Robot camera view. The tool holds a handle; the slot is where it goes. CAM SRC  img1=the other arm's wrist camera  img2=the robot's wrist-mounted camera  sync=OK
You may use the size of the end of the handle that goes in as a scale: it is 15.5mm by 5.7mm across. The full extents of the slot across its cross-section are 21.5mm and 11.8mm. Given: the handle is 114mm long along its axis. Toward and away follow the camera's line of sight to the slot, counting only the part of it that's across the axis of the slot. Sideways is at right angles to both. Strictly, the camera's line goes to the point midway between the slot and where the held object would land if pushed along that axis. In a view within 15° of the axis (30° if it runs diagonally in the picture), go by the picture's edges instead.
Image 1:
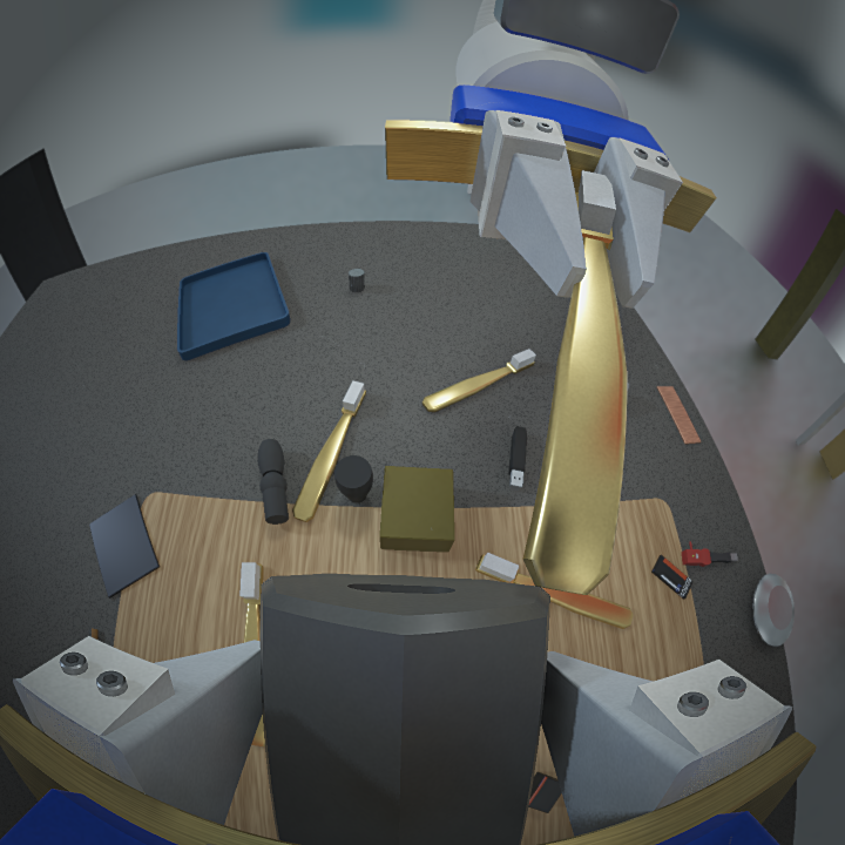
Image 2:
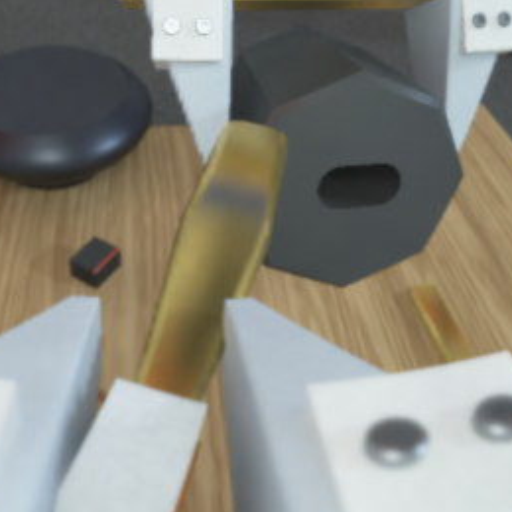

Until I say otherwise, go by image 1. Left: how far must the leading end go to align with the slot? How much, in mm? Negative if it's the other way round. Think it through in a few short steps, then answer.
Leading end at [561, 590], slot at [401, 588]
Gap along the axis ≈ 1.3 mm
Pushed straight in, it lands at [561, 598]
Its miss has a component of 161.3 px right
Scale that way ≈ 5.56 px/mm
Offset = 161.3 / 5.56 = 29.0 mm
Final answer: 29.0

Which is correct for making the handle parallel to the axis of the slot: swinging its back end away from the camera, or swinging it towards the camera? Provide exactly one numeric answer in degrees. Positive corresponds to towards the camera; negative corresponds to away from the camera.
8

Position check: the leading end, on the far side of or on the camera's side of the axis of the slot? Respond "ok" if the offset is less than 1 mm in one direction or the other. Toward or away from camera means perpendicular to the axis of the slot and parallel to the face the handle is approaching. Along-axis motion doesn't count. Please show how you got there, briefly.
Image 1: leading end at [561, 590], slot at [401, 588]
Image 2: leading end at [256, 131], slot at [360, 186]
Let g be the gap along the axis, d the offset away from image 1's camera, and s the offset to the right in image 1
s ≈ 29.0 mm
In image 1 it looks -0.9 mm out along the axis: 0.99 g + 0.13 d - 0.02 s = -0.9
In image 2 it looks -11.6 mm across the axis (right is positive): -0.73 d - 0.68 s = -11.6
Solving: g = 1.1 mm, d = -11.1 mm
Final answer: Camera's side

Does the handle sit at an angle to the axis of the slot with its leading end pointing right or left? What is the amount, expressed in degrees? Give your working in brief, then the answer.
Leading end at [561, 590]
50 mm back along its center line: [593, 347]
If it were straight, that would be at [545, 323]
The difference has a component of 52.6 px right
At about 4.55 px/mm, that's 52.6 / 4.55 = 11.6 mm
Its back end leans asin(11.6 / 50) = 13° that way, so its leading end points left
Final answer: 13° left

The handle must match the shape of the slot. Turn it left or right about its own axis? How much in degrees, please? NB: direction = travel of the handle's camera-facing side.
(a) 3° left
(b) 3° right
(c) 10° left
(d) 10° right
d

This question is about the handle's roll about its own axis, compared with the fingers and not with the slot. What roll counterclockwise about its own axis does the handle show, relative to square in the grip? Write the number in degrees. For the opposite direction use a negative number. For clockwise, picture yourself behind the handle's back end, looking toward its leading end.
-10

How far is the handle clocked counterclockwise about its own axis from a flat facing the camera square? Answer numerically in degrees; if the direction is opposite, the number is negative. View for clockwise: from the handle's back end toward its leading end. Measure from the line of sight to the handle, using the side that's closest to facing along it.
13
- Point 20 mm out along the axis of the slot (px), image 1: [405, 490]
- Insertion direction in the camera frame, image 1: [-0.03, 0.95, -0.31]
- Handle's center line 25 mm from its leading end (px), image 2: [241, 181]
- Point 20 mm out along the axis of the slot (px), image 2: [386, 221]
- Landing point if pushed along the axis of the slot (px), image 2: [255, 129]
